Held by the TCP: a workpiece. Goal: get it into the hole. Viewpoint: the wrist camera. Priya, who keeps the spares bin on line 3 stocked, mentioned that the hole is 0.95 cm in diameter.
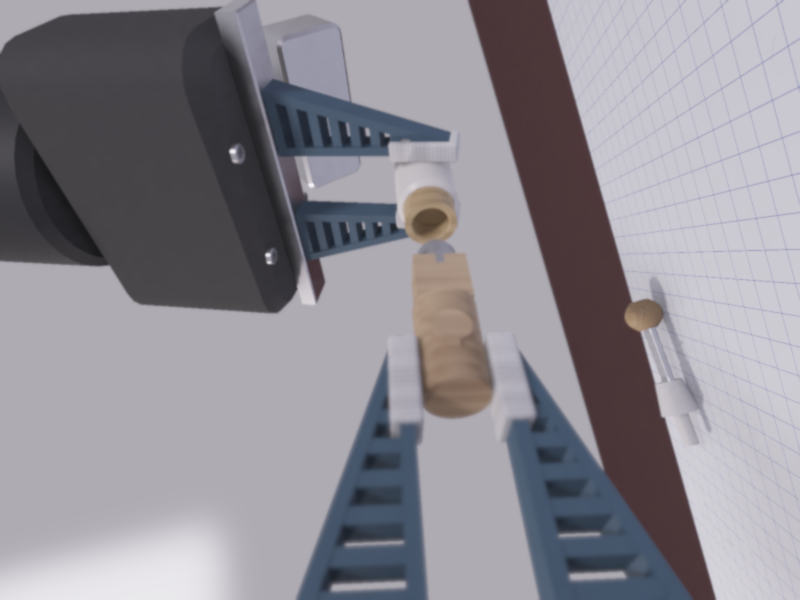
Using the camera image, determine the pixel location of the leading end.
(435, 251)
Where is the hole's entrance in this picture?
(431, 224)
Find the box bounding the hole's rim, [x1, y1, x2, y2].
[412, 208, 449, 238]
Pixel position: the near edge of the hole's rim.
(428, 209)
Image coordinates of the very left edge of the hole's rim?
(413, 227)
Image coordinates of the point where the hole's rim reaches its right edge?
(449, 221)
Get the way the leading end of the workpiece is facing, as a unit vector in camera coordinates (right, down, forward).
[-0.04, -0.70, 0.71]
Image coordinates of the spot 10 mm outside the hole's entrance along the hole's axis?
(434, 248)
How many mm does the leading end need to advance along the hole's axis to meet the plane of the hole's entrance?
13.9 mm
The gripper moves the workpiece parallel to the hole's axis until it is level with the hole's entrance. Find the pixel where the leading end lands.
(430, 217)
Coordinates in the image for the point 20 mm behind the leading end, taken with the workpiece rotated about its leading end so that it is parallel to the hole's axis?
(444, 312)
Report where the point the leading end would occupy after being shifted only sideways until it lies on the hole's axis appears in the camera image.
(436, 258)
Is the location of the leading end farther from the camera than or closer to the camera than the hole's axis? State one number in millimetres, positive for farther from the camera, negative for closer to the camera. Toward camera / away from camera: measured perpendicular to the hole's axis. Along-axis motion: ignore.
-2.0
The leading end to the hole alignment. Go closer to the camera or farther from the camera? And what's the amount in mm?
2.0 mm farther
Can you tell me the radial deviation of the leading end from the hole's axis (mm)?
2.0
